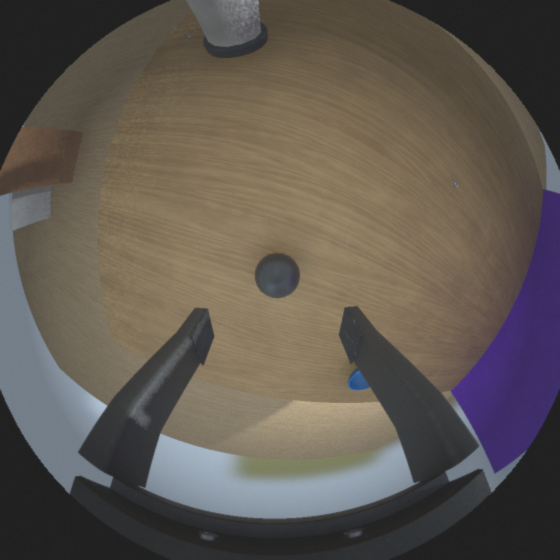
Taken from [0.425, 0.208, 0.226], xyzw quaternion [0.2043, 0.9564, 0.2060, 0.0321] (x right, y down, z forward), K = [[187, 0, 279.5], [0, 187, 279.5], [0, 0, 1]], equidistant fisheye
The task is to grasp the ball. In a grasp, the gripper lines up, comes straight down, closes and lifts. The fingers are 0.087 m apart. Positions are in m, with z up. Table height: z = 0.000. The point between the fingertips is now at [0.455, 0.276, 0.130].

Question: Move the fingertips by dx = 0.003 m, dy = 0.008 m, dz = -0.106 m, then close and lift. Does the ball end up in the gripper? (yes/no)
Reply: yes
